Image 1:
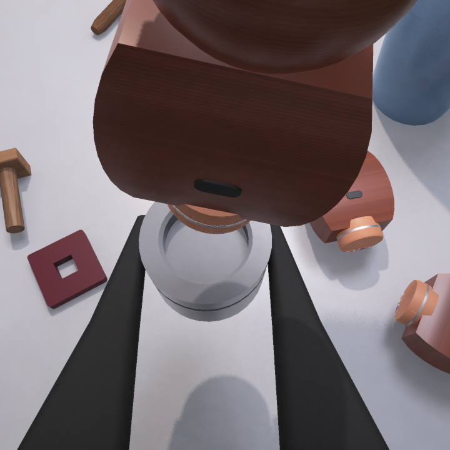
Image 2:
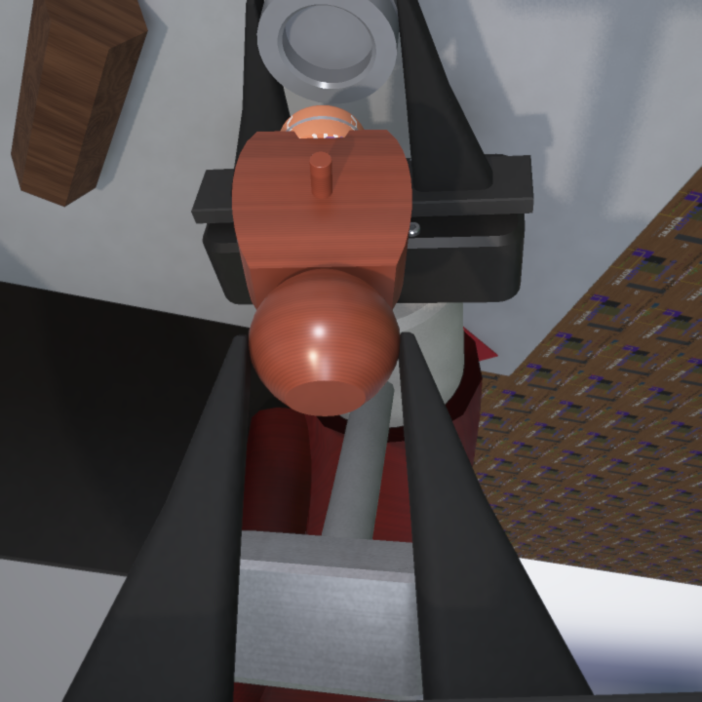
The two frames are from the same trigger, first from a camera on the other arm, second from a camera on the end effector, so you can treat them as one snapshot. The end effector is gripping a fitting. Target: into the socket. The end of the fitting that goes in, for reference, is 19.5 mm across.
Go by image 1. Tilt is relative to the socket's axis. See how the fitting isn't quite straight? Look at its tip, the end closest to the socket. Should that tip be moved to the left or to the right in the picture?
Right
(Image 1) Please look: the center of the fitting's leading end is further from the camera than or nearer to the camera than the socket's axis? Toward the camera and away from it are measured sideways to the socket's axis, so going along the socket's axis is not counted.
Nearer
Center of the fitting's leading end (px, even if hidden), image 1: (213, 189)
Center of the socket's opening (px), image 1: (205, 238)
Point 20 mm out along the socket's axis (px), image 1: (201, 206)
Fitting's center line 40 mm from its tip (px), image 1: (253, 29)
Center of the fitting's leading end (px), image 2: (322, 138)
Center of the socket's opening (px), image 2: (326, 49)
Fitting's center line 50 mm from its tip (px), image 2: (324, 327)
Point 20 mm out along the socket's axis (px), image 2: (315, 108)
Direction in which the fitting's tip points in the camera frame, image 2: [-0.03, -0.87, 0.50]
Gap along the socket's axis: 29 mm
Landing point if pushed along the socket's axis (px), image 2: (337, 50)
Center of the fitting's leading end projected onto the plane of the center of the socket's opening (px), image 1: (216, 239)
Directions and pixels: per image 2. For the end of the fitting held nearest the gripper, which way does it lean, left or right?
right
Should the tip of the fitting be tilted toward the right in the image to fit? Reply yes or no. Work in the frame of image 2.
yes
